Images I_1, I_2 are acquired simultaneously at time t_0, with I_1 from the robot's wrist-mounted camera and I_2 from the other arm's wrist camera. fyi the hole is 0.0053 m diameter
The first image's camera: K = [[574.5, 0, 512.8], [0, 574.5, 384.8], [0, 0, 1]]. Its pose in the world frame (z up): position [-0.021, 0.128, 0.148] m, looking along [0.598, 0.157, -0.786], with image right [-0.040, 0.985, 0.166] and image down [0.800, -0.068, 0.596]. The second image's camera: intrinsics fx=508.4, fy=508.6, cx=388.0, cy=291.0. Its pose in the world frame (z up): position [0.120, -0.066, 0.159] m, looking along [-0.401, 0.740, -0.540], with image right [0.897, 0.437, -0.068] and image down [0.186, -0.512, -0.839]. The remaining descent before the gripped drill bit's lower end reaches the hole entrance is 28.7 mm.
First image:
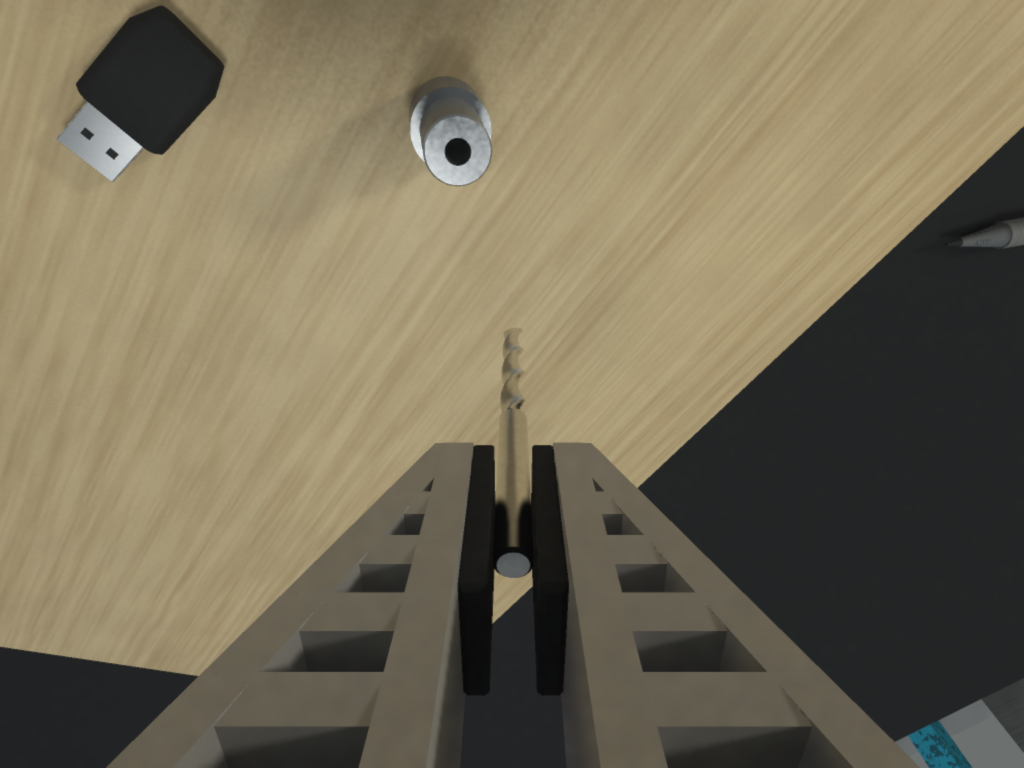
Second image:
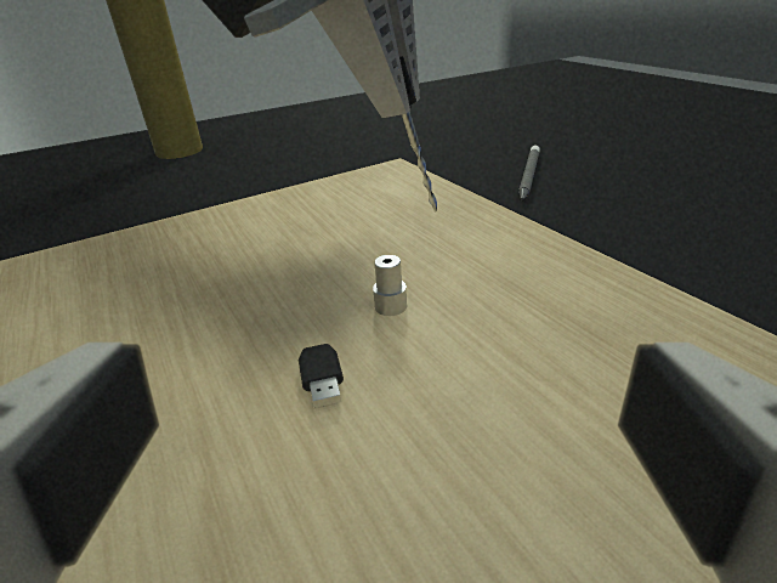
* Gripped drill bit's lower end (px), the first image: [513, 332]
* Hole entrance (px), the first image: [458, 152]
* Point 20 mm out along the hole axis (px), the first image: [468, 184]
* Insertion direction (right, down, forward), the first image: [-0.17, -0.60, 0.79]
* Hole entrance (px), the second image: [387, 260]
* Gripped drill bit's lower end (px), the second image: [435, 210]
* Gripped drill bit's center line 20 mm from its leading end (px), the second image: [424, 173]
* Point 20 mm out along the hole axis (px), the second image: [384, 226]
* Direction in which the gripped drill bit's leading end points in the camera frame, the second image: [0.31, 0.76, 0.57]
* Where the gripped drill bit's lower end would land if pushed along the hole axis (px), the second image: [436, 262]
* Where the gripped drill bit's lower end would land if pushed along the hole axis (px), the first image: [492, 265]
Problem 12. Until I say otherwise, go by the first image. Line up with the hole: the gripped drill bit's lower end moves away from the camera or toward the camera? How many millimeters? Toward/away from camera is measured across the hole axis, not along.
26 mm toward
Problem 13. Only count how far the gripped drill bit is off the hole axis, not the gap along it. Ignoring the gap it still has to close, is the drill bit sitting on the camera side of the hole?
No
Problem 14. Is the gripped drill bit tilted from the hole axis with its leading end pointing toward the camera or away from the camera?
Away
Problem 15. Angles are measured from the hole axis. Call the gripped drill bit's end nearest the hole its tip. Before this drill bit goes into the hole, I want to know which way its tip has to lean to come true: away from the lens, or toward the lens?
Toward the lens
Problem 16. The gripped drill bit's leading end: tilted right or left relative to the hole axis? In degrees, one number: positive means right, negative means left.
+6
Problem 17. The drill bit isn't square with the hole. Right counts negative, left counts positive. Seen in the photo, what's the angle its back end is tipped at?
6°
